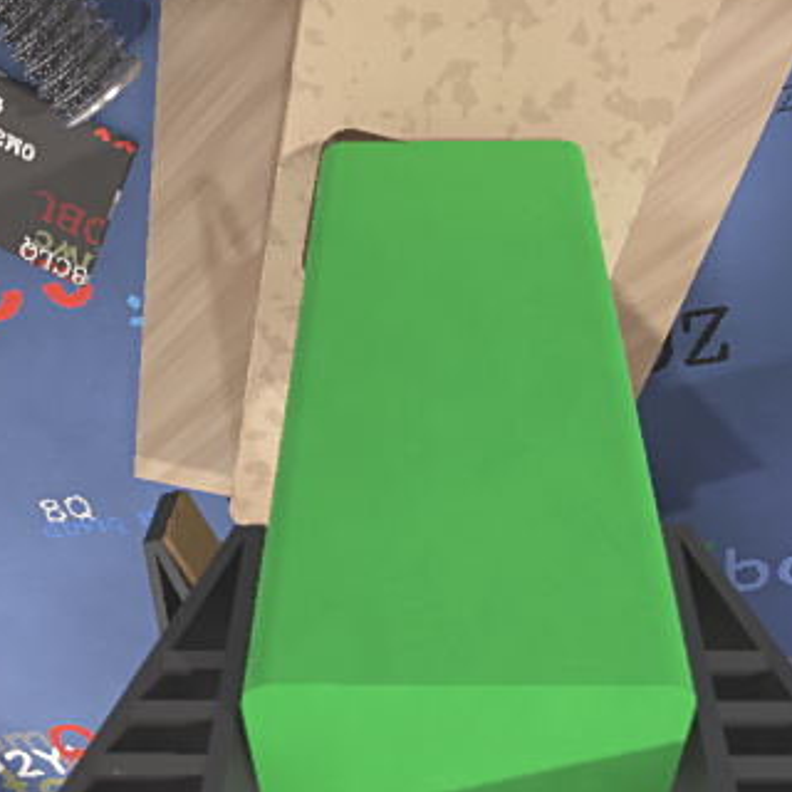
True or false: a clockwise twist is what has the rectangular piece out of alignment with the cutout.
False

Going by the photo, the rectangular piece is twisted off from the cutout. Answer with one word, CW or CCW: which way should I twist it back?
CW

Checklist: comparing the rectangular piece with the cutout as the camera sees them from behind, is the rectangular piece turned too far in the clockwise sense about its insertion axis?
No

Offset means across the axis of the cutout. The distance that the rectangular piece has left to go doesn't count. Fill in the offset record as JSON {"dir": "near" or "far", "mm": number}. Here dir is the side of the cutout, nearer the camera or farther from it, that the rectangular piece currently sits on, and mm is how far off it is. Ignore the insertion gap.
{"dir": "near", "mm": 4}

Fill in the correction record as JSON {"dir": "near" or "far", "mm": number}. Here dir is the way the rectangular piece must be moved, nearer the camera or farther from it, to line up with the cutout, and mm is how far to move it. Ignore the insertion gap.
{"dir": "far", "mm": 4}

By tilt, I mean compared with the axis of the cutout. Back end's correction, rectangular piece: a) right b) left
b

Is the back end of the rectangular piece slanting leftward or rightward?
It slants rightward.

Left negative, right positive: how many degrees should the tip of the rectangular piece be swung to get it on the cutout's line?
2°

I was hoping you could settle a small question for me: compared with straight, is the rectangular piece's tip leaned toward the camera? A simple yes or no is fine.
Yes

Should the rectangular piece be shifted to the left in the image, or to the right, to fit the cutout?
It should be shifted to the left.
